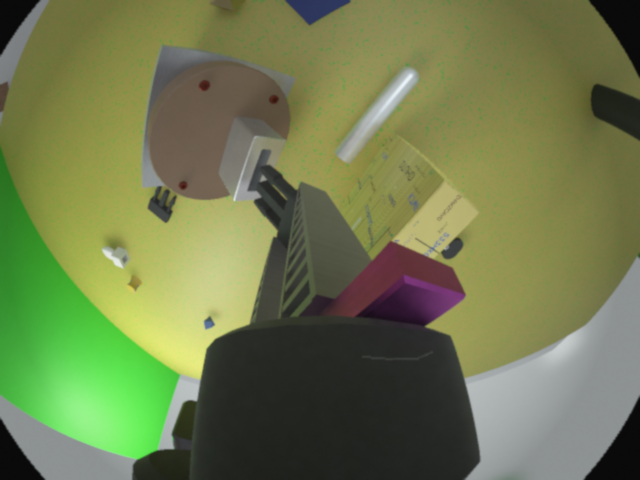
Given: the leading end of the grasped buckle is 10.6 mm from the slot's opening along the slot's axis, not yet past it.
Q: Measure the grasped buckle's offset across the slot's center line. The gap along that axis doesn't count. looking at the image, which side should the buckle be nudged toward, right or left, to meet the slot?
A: right
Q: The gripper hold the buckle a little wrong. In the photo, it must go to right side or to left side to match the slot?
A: Right side
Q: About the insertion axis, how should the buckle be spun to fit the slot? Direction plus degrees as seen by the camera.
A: CW 12°
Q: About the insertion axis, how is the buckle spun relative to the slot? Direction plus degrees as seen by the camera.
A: CCW 12°
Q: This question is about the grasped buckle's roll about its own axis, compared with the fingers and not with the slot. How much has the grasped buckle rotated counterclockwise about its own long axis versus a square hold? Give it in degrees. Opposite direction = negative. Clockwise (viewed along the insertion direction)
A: 12
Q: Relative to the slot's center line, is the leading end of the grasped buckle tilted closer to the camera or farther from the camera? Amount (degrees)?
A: 7 degrees closer
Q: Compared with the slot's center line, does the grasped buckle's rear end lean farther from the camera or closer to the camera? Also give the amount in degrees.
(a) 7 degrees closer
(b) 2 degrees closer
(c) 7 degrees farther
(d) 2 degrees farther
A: c
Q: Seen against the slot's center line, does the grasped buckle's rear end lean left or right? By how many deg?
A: 5 degrees right
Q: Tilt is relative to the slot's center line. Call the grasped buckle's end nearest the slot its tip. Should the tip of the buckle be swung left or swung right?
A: It should be swung right.
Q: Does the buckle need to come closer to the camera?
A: No.
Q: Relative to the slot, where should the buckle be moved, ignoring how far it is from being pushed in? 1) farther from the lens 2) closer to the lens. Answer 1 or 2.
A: 1
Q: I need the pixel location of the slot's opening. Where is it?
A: [258, 171]
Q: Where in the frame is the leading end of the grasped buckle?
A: [261, 184]
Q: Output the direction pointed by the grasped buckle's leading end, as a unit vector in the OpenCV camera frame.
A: [-0.65, -0.69, 0.30]
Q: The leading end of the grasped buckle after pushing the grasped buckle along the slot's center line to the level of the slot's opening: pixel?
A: [252, 173]
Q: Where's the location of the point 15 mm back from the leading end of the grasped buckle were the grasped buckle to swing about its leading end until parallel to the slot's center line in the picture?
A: [275, 203]
